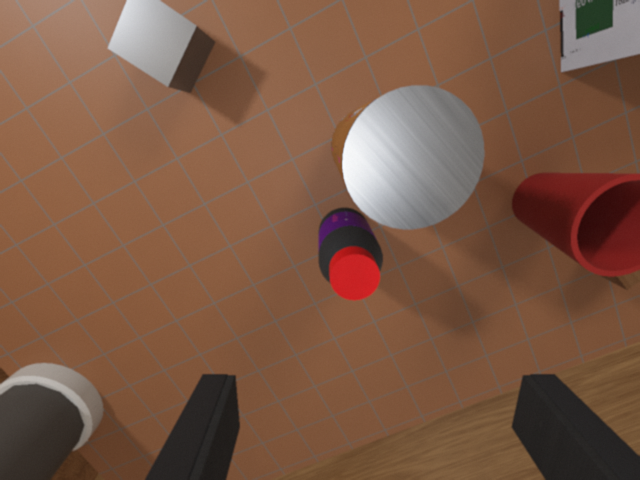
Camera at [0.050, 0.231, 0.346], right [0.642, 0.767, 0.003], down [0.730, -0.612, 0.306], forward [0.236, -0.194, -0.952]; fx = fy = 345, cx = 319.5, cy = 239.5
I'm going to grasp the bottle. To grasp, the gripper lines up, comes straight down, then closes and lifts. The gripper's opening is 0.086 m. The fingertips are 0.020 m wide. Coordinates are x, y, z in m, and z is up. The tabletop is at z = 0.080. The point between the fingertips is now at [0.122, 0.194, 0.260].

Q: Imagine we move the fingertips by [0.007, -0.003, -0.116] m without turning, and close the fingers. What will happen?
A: It's held firmly, and lifts cleanly.

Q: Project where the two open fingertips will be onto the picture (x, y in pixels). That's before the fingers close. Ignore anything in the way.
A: [283, 273] and [418, 274]

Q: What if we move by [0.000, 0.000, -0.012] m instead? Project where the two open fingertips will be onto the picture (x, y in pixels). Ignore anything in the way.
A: [245, 375] and [497, 375]

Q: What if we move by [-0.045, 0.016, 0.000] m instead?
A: [162, 267] and [481, 267]

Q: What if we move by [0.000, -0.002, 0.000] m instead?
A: [233, 403] and [510, 403]
